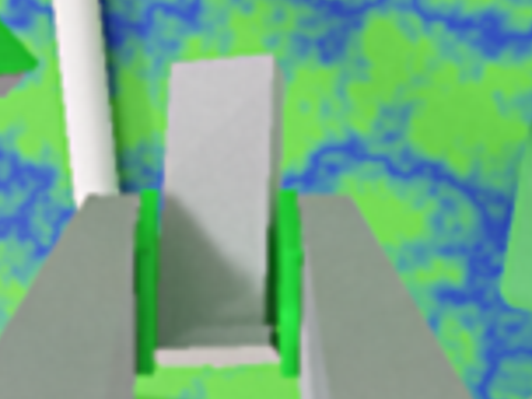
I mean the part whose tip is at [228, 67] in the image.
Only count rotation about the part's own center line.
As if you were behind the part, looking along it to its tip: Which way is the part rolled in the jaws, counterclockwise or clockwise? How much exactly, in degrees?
Counterclockwise, 17 degrees
